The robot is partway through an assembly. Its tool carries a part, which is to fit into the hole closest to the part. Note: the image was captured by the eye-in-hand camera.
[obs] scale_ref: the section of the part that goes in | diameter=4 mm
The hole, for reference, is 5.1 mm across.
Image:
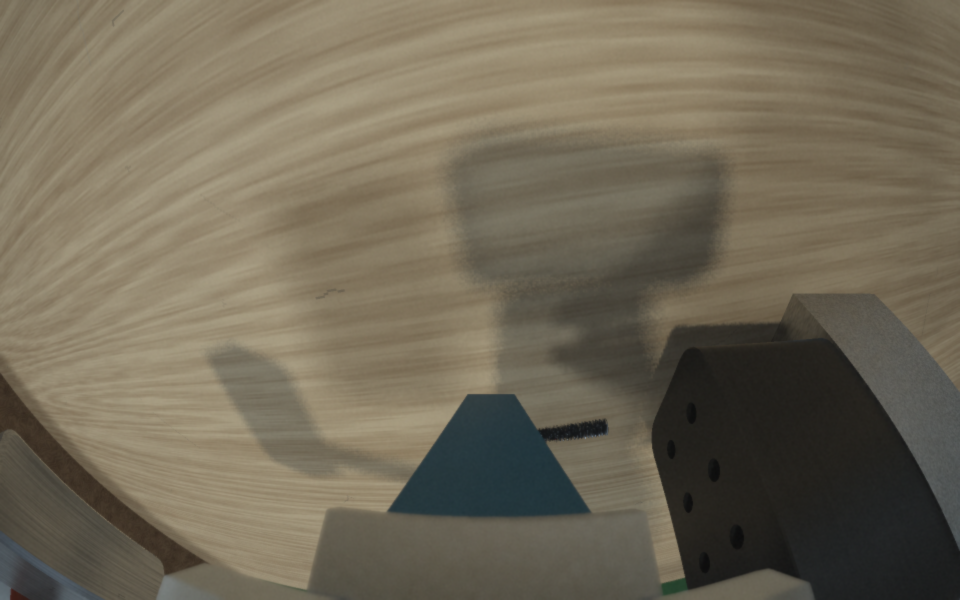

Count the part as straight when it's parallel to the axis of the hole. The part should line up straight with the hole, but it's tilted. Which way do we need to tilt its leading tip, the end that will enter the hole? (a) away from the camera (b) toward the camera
a
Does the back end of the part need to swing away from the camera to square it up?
No
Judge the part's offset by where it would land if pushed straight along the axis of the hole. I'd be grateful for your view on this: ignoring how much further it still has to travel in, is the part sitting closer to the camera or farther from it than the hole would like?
closer
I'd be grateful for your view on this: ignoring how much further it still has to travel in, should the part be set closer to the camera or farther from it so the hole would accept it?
farther
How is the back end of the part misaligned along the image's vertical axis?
Tilted down
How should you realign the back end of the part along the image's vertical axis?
Tilt it up
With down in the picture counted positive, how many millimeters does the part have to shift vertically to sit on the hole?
-1.4 mm
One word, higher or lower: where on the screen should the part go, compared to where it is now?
higher
